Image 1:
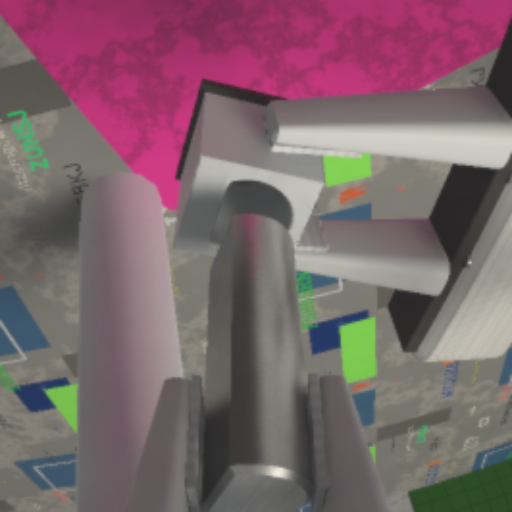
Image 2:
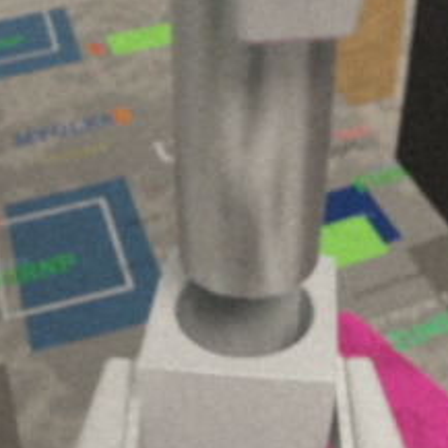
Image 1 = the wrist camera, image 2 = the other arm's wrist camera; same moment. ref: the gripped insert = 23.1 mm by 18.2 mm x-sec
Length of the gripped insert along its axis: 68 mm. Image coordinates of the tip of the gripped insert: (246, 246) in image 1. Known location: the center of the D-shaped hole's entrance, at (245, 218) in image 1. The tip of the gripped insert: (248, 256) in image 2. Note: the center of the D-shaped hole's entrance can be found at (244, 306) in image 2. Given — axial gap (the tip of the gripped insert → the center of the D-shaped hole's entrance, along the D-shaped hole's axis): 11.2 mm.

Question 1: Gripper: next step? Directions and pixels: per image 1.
Roll the gripped insert 2 degrees counterclockwise, as seen from its back end. Then push it straight in.
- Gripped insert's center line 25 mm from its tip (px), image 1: (247, 323)
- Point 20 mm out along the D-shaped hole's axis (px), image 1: (246, 272)
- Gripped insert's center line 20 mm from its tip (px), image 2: (251, 151)
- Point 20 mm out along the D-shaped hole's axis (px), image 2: (247, 213)
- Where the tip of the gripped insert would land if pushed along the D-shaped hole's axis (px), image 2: (246, 306)
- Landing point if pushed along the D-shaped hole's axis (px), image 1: (246, 217)
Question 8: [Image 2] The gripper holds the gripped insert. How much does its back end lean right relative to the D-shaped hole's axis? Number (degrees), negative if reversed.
0
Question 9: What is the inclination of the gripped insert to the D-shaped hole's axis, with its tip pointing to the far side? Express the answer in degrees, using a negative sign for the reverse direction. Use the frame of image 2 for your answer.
0
